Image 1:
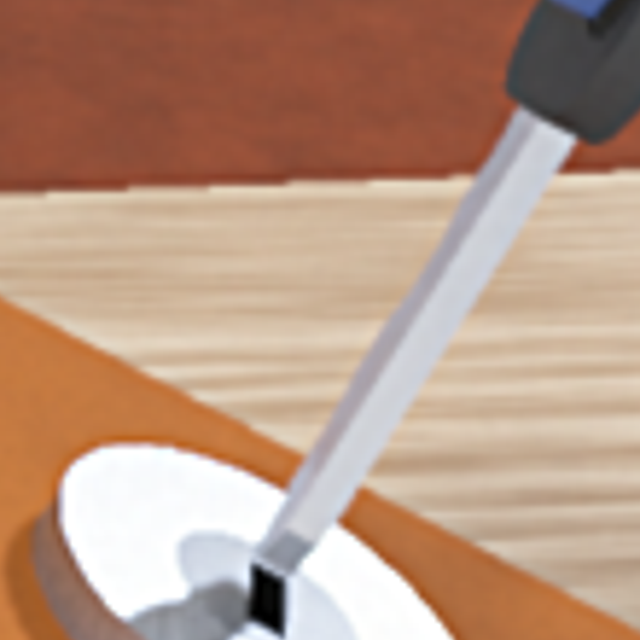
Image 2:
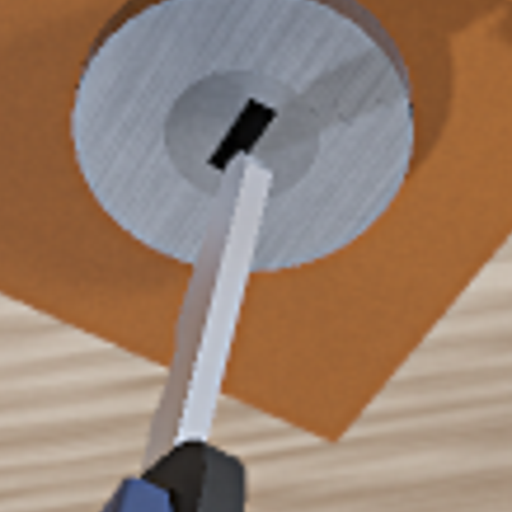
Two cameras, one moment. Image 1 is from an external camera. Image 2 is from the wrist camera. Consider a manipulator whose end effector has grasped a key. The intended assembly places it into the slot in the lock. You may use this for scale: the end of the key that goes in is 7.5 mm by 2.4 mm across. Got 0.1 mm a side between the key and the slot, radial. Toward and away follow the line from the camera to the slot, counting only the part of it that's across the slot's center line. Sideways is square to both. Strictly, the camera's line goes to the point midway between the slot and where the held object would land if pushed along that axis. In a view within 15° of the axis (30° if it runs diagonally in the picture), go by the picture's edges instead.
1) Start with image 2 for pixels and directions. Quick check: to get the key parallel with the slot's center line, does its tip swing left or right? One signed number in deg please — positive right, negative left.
-8
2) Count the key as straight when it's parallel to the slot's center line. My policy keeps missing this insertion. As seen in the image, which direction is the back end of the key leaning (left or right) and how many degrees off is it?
Left, 8 degrees
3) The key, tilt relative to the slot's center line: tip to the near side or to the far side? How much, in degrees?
16° to the near side
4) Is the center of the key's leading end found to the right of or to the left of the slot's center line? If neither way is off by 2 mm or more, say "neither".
neither
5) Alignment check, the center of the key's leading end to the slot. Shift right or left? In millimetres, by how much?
0.5 mm left
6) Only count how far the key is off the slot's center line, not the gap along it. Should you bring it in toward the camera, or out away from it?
In toward the camera
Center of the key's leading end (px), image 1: (271, 563)
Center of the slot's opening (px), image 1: (267, 600)
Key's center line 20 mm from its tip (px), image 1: (439, 293)
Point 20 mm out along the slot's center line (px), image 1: (444, 363)
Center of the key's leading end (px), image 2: (245, 162)
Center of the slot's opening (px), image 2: (241, 137)
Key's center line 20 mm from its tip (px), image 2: (197, 351)
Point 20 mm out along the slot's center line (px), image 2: (229, 280)
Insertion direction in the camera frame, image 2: [0.08, -0.68, 0.73]
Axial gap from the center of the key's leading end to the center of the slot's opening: 2.0 mm
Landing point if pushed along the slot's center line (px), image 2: (246, 149)
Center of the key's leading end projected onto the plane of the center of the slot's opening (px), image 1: (254, 586)
